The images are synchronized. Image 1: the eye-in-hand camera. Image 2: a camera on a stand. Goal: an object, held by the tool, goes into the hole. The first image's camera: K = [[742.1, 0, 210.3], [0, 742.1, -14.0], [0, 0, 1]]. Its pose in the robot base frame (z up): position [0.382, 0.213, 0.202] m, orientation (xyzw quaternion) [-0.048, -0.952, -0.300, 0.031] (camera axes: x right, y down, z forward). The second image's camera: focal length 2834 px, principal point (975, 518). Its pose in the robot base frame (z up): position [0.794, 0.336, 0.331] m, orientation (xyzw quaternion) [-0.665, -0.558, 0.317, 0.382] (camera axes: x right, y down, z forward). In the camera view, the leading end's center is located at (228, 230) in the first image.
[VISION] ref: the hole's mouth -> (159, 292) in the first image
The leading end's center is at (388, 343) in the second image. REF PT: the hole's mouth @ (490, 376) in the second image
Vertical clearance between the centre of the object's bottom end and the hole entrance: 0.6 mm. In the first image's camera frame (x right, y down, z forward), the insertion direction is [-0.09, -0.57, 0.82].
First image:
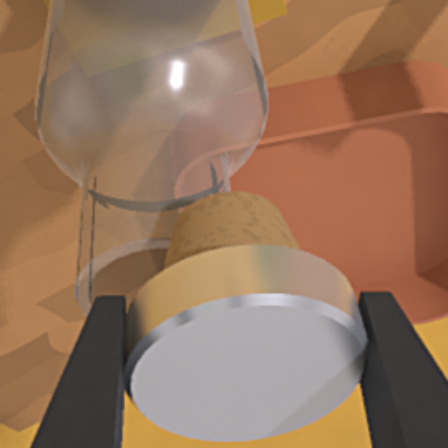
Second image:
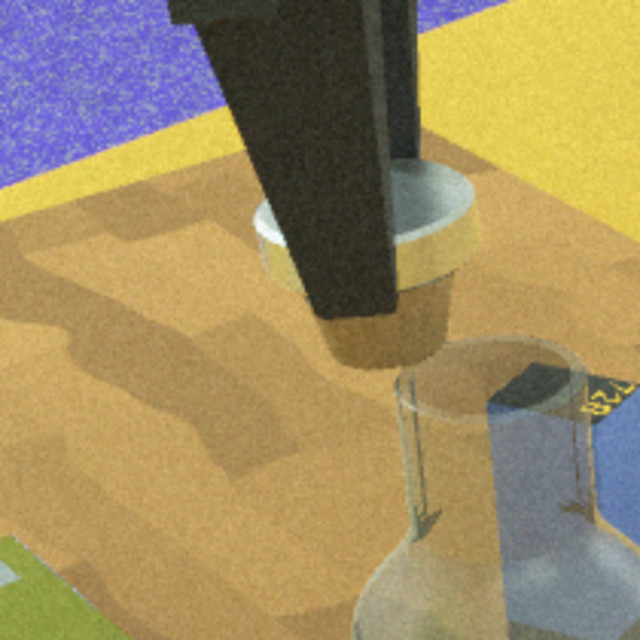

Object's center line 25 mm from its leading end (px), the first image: (248, 378)
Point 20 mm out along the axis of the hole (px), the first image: (164, 409)
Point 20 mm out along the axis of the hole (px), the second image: (479, 260)
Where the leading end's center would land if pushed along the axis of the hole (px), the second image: (389, 346)
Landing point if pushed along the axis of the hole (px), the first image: (228, 227)
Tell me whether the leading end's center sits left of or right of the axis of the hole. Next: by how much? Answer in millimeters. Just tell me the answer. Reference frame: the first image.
Right, 12.5 mm
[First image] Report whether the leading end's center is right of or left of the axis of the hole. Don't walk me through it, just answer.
Right
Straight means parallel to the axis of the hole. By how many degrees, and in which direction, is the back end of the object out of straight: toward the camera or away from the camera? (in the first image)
3°, toward the camera
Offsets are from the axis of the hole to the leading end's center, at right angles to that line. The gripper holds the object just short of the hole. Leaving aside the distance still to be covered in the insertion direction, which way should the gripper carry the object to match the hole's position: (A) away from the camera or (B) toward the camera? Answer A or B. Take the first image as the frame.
A
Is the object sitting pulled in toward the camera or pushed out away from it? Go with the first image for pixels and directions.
Pulled in toward the camera, 16.2 mm.
